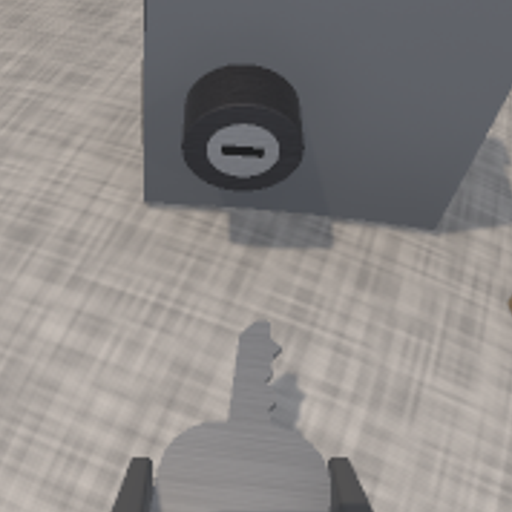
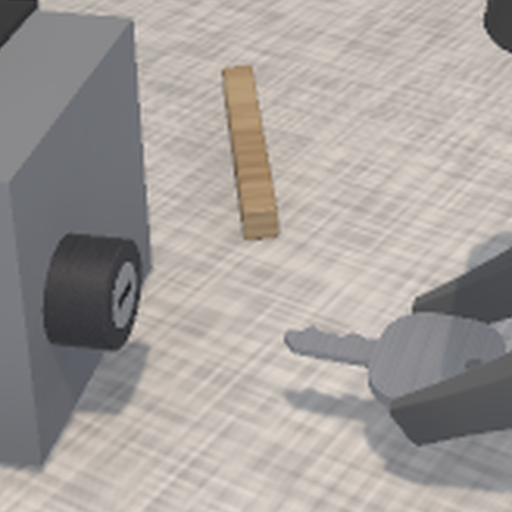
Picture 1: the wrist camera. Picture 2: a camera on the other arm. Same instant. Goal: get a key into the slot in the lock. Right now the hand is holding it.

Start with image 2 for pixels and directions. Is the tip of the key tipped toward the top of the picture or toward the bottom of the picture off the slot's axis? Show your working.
Tip at [286, 335]
30 mm back along its center line: [428, 362]
If it were straight, that would be at [432, 351]
The difference has a component of 11.5 px toward the bottom of the picture
At about 5.18 px/mm, that's 11.5 / 5.18 = 2.2 mm
Its tail end leans asin(2.2 / 30) = 4° that way, so its tip points toward the top of the picture
=> up

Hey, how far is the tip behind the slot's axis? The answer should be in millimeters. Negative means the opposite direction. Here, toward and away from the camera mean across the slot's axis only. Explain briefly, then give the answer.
Image 2: tip at [286, 335], slot at [124, 294]
Image 1: tip at [263, 324], slot at [243, 151]
Let g be the gap along the axis, d the offset away from image 2's camera, and s the offset downward in image 2
s ≈ 4.7 mm
In image 2 it looks 33.1 mm out along the axis: 0.95 g + 0.3 d = 33.1
In image 1 it looks 3.0 mm across the axis (right is positive): 0.71 d - 0.71 s = 3.0
Solving: g = 32.0 mm, d = 8.9 mm
=> 8.9

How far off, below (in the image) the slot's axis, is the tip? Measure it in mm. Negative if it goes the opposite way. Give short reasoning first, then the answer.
Tip at [286, 335], slot at [124, 294]
Gap along the axis ≈ 31.9 mm
Pushed straight in, it lands at [134, 320]
Its miss has a component of 23.9 px toward the bottom of the picture
Scale that way ≈ 5.07 px/mm
Offset = 23.9 / 5.07 = 4.7 mm
=> 4.7

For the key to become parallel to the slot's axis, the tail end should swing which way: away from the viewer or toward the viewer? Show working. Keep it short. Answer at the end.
If it were straight, the key would be seen about 78° from end-on
It's seen about 73° from end-on
Its tail end leans 78 - 73 = 5° toward the viewer, so its tip points away from the viewer
=> away

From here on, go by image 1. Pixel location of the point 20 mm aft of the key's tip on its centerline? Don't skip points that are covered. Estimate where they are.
[250, 433]

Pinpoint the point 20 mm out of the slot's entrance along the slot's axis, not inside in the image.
[244, 232]

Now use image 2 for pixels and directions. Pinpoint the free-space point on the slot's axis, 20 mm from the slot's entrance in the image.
[221, 304]

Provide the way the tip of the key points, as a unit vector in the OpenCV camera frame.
[-0.96, -0.12, 0.24]

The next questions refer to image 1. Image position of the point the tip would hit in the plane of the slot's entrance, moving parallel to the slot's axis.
[259, 187]
